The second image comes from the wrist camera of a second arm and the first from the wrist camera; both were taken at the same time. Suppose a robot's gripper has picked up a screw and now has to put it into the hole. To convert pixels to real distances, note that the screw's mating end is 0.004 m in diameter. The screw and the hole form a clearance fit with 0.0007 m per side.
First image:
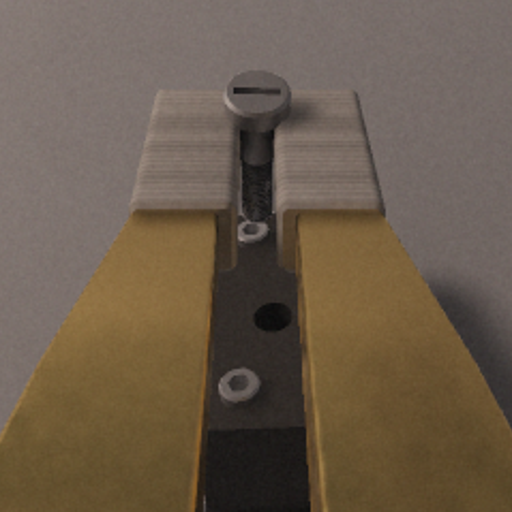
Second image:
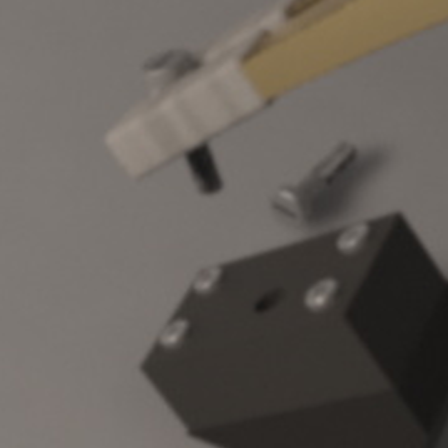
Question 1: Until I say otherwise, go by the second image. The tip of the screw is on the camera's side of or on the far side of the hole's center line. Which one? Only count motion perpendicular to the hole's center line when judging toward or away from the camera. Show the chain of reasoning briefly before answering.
The second image: tip at [211, 190], hole at [269, 300]
The first image: tip at [257, 211], hole at [273, 316]
Let g be the gap along the axis, d the offset away from the second image's camera, and s the offset to the right in the second image
s ≈ 2.6 mm
In the second image it looks 17.9 mm out along the axis: 0.91 g + 0.41 d = 17.9
In the first image it looks -0.2 mm across the axis (right is positive): 0.82 d + 0.57 s = -0.2
Solving: g = 20.6 mm, d = -2.1 mm
Answer: Camera's side

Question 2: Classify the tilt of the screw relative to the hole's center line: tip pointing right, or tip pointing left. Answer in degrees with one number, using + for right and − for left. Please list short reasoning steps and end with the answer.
Tip at [211, 190]
20 mm back along its center line: [165, 66]
If it were straight, that would be at [133, 81]
The difference has a component of 35.2 px right
At about 7.23 px/mm, that's 35.2 / 7.23 = 4.9 mm
Its rear end leans asin(4.9 / 20) = 14° that way, so its tip points left
Answer: -14

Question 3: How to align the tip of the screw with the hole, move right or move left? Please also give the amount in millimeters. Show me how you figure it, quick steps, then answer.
Tip at [211, 190], hole at [269, 300]
Gap along the axis ≈ 20.5 mm
Pushed straight in, it lands at [286, 294]
Its miss has a component of 17.3 px right
Scale that way ≈ 6.73 px/mm
Offset = 17.3 / 6.73 = 2.6 mm
Answer: Left, 2.6 mm

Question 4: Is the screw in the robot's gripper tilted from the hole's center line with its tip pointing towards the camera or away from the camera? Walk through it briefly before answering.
If it were straight, the screw would be seen about 70° from end-on
It's seen about 67° from end-on
Its rear end leans 70 - 67 = 3° towards the camera, so its tip points away from the camera
Answer: Away
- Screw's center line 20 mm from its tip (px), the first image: [257, 96]
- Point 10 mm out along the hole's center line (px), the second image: [233, 250]
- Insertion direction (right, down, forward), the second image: [0.59, 0.72, 0.38]
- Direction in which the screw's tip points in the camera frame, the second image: [0.37, 0.81, 0.46]
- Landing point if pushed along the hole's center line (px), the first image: [274, 334]

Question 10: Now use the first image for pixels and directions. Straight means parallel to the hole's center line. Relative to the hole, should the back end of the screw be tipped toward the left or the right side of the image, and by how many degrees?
Toward the left side, 5 degrees

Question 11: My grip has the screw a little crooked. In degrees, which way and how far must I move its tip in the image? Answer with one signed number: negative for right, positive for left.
-5°
